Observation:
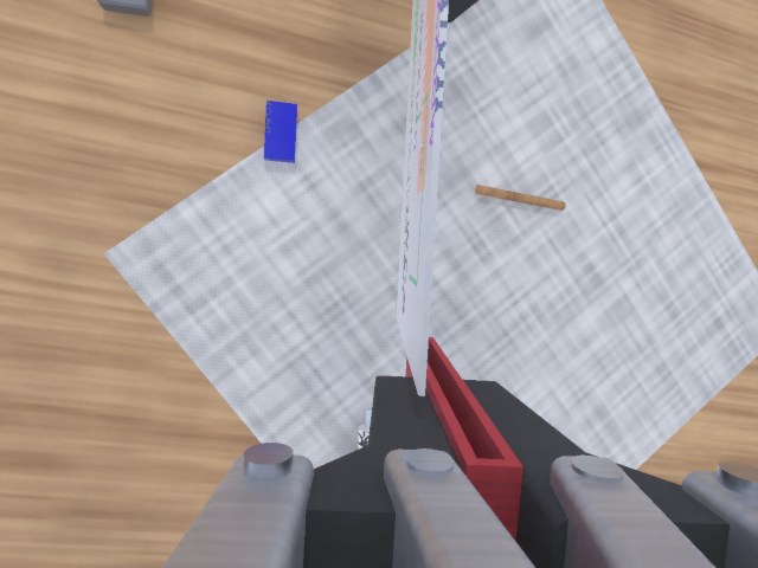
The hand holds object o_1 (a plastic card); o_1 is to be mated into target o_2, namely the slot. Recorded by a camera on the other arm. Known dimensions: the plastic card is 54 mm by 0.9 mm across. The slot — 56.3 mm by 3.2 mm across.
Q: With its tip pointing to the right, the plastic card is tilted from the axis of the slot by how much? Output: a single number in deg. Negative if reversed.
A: 1
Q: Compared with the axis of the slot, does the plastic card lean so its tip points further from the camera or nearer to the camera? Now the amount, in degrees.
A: 0 degrees
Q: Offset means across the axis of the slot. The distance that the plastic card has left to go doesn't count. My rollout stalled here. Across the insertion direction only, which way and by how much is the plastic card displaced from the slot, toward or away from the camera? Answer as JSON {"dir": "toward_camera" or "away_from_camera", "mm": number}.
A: {"dir": "away_from_camera", "mm": 8.0}
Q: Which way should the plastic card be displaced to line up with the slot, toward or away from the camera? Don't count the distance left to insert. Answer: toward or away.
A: toward
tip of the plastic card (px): [406, 345]
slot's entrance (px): [443, 376]
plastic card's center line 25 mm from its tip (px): [413, 214]
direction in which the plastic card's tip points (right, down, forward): [-0.05, 0.99, 0.11]
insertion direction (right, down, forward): [-0.06, 0.99, 0.11]
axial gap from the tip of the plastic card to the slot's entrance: 2.8 mm
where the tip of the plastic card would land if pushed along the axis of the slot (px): [405, 359]
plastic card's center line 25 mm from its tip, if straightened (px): [415, 215]
